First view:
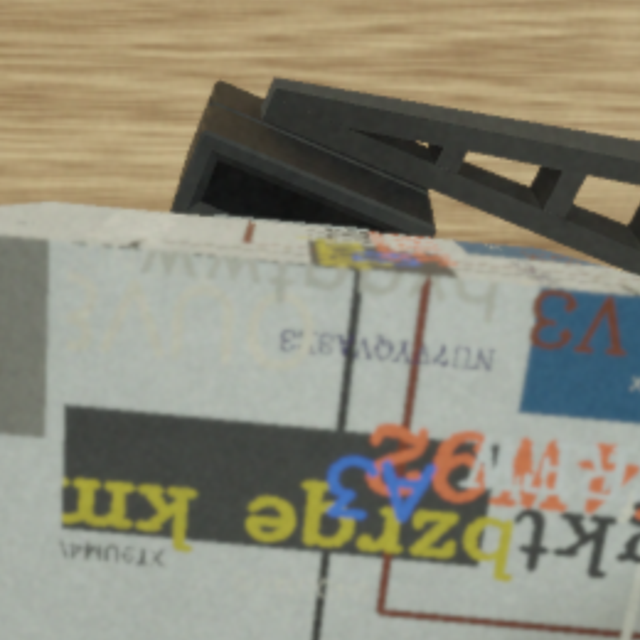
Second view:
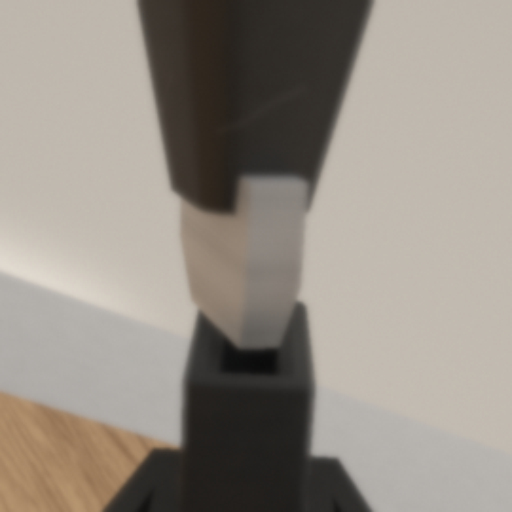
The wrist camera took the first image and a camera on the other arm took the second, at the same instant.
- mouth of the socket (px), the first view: (303, 223)
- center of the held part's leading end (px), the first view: (290, 237)
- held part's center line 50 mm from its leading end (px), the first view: (275, 441)
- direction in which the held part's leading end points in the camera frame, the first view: [0.03, -0.47, 0.88]
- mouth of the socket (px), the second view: (251, 334)
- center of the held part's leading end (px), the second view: (232, 322)
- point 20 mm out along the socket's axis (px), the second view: (264, 86)
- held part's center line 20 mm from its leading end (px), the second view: (243, 73)
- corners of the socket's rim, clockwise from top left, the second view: (227, 302), (279, 305), (281, 372), (218, 369)
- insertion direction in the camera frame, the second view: [-0.05, 0.91, 0.42]
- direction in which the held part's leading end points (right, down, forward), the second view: [-0.05, 0.91, 0.42]
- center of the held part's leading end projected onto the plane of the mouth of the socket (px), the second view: (231, 331)
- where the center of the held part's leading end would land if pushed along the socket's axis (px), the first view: (290, 234)

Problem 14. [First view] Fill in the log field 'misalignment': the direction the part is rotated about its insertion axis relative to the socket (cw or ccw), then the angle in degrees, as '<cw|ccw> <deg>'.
ccw 18

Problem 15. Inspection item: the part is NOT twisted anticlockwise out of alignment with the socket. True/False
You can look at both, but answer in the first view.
False

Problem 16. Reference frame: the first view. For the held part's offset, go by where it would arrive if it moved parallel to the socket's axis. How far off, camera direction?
1 mm too far from the camera.

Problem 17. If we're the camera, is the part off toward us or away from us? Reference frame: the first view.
away from us

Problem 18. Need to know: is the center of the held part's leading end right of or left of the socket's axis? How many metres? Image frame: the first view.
left, 0.001 m

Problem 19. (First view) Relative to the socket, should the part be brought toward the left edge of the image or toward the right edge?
It should be brought toward the right edge.

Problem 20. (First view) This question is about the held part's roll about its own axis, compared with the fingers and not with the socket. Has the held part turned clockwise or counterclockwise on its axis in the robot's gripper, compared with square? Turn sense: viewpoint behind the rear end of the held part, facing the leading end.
clockwise

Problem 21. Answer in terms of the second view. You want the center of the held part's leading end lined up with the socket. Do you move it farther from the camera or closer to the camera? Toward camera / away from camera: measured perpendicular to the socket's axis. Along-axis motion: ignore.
closer
